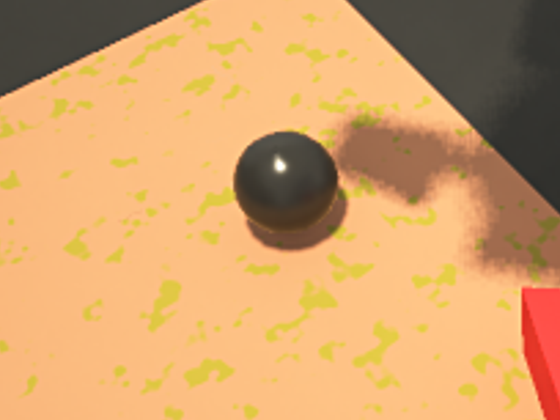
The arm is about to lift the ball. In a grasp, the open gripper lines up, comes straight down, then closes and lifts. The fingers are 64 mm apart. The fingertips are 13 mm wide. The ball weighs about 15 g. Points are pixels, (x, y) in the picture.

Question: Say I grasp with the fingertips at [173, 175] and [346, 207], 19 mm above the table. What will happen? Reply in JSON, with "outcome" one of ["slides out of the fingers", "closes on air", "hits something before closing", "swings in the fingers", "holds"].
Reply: {"outcome": "holds"}
